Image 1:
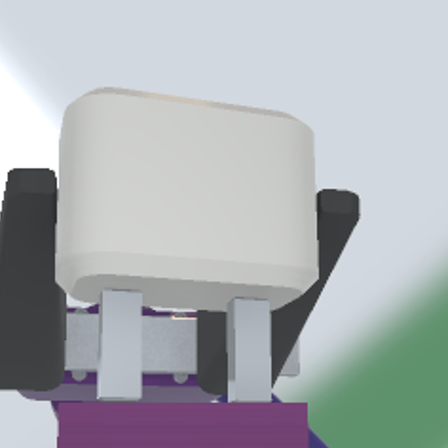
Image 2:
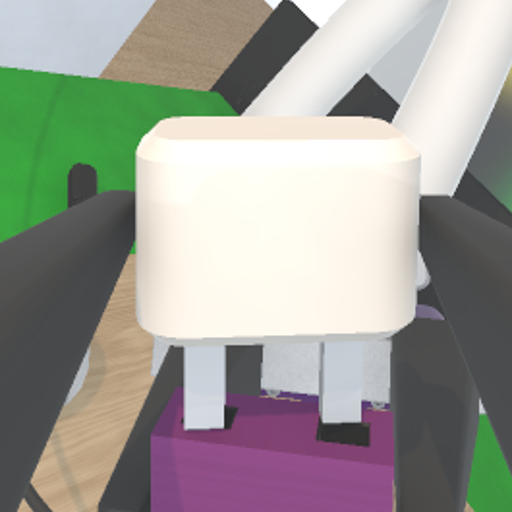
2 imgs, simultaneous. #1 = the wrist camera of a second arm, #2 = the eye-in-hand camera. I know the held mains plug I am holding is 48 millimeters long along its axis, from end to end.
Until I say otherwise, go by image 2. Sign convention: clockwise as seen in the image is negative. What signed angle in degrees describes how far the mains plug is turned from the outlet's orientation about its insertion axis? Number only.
15.0
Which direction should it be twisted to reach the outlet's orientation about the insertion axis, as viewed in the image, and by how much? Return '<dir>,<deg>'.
clockwise,15.0
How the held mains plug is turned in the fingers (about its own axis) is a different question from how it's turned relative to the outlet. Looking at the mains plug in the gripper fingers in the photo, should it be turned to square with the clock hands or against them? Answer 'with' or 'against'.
with
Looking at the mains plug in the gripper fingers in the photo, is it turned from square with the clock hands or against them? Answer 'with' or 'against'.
against
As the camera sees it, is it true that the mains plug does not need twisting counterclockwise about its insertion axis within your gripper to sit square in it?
Yes
